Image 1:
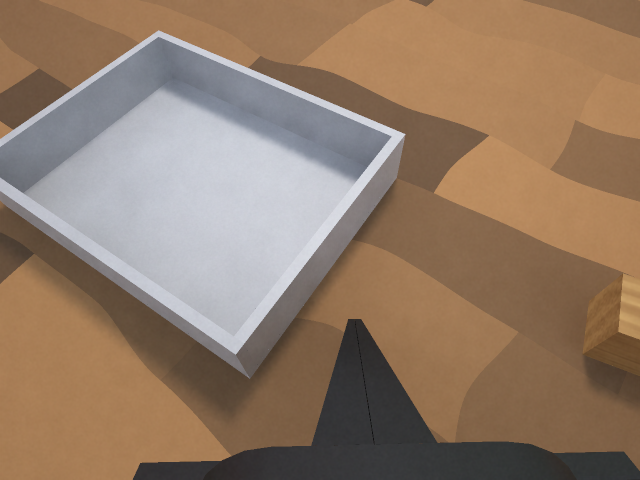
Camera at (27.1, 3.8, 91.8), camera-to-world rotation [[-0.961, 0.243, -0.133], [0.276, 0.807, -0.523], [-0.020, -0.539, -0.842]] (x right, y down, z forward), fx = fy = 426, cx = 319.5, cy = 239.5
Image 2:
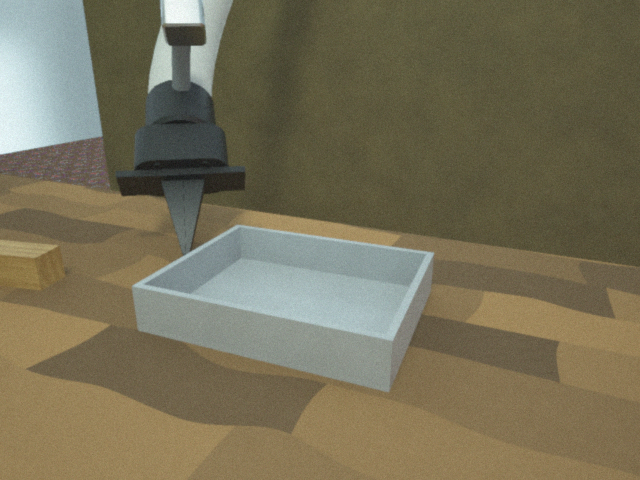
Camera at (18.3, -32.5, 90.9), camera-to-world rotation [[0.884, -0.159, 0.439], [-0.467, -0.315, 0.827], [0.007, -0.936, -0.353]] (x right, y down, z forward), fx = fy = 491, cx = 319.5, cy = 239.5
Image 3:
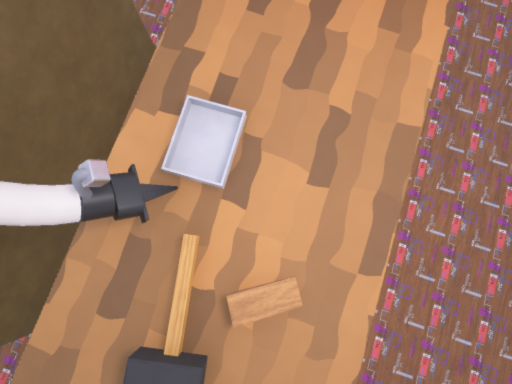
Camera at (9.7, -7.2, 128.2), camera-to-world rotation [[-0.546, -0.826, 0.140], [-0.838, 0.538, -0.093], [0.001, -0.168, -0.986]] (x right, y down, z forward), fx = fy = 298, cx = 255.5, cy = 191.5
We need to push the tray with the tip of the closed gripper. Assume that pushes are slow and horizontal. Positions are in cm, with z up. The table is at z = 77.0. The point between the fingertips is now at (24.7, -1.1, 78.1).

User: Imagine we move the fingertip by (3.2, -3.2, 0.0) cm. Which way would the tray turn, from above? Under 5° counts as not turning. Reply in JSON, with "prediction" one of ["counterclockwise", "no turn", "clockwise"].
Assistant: {"prediction": "clockwise"}
